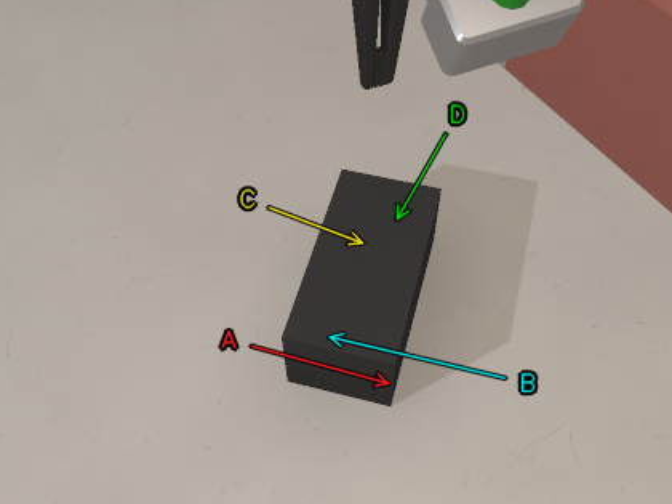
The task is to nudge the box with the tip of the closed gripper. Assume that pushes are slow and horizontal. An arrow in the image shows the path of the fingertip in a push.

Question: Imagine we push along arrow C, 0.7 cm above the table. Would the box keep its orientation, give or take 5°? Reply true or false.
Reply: false
